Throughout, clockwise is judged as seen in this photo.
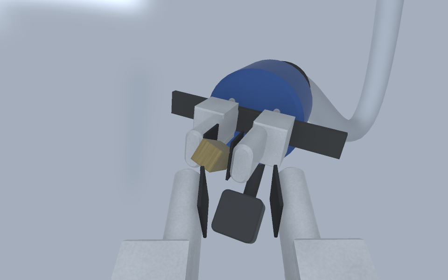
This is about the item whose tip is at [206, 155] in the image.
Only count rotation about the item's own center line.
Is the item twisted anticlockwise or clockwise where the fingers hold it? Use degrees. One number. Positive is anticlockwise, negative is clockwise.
-17

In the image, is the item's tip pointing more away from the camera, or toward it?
toward

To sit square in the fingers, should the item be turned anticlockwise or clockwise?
anticlockwise
